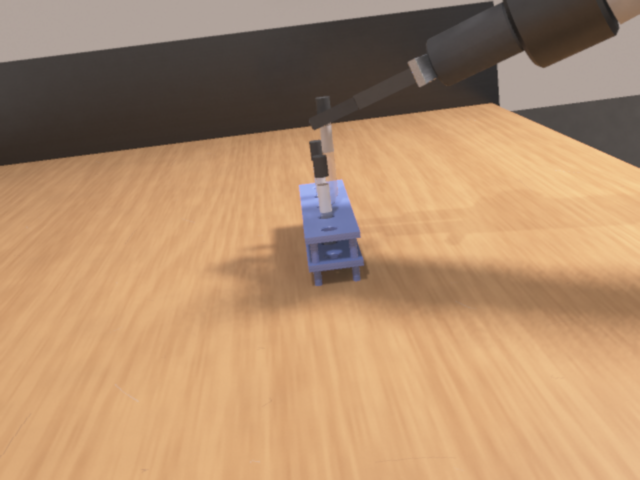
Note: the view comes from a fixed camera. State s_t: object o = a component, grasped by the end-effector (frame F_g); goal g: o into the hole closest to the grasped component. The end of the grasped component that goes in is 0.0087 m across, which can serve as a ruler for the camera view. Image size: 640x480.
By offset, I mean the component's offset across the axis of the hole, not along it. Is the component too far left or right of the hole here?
right

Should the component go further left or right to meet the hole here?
left
